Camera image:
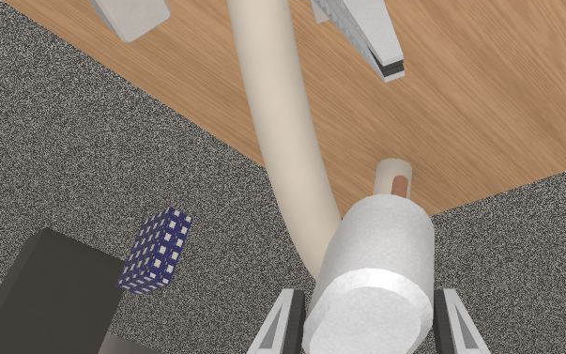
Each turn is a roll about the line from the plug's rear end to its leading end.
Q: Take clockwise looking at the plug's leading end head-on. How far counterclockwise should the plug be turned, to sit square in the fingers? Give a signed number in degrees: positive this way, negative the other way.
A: -27
